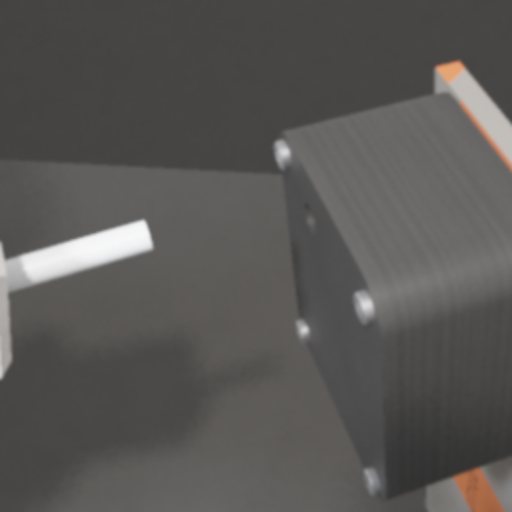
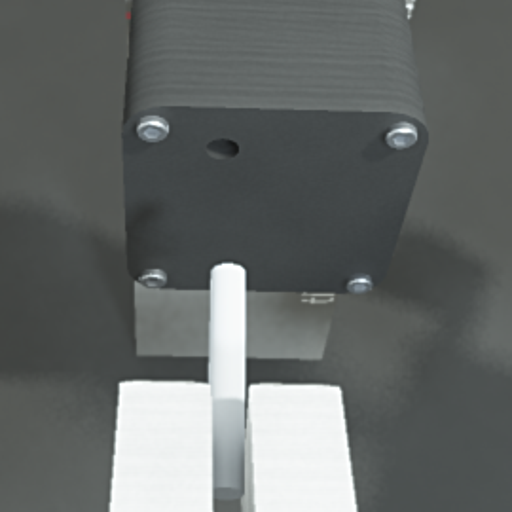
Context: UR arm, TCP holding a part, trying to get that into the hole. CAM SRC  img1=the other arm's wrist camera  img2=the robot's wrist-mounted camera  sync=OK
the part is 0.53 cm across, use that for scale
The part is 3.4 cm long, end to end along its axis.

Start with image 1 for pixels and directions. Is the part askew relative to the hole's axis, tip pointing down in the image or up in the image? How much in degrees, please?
1 degree up
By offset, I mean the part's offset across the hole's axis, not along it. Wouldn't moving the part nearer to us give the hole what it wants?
No
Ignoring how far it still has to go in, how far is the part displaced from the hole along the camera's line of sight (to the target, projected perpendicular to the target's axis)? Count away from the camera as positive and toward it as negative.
-4.6 mm
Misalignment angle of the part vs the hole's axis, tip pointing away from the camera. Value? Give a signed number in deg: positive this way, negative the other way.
-2
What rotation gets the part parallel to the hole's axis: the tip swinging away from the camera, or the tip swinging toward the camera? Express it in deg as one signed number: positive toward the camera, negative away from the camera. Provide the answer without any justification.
-2
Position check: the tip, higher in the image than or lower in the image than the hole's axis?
Higher
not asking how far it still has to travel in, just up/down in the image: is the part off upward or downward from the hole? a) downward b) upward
b
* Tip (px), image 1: (148, 235)
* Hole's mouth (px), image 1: (310, 218)
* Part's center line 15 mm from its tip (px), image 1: (64, 259)
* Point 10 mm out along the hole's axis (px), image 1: (259, 232)
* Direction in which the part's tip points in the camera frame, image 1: [0.93, -0.30, 0.20]
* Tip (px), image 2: (227, 272)
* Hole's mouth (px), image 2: (222, 149)
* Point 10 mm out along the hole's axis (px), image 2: (222, 194)
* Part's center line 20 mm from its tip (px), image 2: (226, 394)
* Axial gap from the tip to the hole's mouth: 29.8 mm
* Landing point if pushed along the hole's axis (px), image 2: (226, 126)
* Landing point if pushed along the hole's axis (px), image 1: (308, 192)
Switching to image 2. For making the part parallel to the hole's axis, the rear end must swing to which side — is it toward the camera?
Yes
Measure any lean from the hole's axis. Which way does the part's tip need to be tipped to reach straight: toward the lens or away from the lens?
Away from the lens, by 3°.
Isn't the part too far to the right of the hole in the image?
Yes
